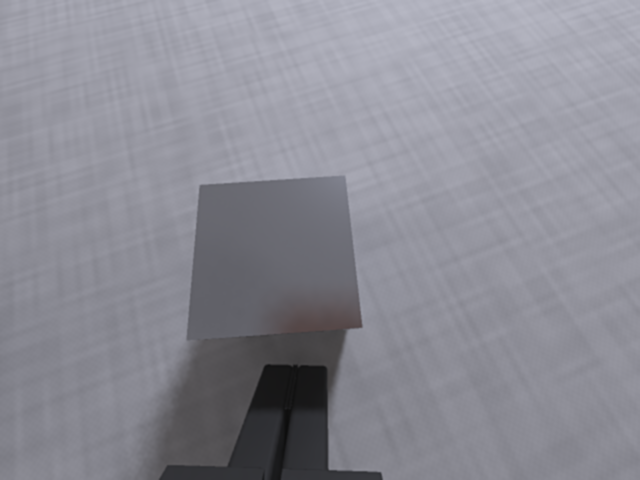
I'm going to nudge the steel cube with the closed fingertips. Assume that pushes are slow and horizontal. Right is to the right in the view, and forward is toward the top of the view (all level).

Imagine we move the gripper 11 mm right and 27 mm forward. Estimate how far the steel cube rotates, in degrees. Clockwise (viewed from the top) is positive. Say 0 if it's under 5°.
-13

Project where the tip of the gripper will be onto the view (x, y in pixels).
(324, 315)

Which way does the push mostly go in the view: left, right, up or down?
up

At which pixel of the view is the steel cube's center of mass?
(284, 267)

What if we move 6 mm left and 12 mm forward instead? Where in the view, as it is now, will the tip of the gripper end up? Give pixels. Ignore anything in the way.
(281, 354)

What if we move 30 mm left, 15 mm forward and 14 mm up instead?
(207, 349)
